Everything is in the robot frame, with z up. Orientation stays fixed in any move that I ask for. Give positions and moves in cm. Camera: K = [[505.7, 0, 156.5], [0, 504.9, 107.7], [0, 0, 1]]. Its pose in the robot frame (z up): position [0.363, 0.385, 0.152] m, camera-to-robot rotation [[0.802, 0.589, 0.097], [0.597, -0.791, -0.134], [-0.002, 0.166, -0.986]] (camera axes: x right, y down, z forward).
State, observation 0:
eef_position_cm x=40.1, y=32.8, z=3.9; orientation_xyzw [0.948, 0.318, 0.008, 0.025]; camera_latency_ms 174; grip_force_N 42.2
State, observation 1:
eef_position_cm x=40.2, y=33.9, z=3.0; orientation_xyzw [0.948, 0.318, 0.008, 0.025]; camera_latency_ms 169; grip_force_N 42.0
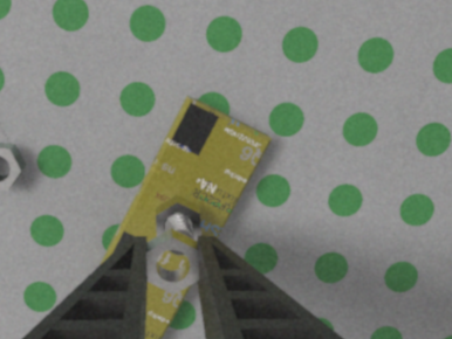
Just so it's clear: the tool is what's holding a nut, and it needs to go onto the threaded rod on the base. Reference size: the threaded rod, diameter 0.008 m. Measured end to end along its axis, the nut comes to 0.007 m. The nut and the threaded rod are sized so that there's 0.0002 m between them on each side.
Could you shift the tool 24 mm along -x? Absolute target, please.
x=37.8, y=33.9, z=3.0
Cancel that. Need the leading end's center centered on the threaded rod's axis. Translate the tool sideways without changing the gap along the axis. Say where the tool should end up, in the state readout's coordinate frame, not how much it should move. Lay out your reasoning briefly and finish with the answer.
Now at x=40.2, y=33.9, z=3.0
Move by x=0.1, y=0.3, z=0.0
x: 40.2 + 0.1 = 40.3
y: 33.9 + 0.3 = 34.2
z: 3.0 + 0.0 = 3.0
Answer: x=40.3, y=34.2, z=3.0
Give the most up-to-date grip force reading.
42.0 N
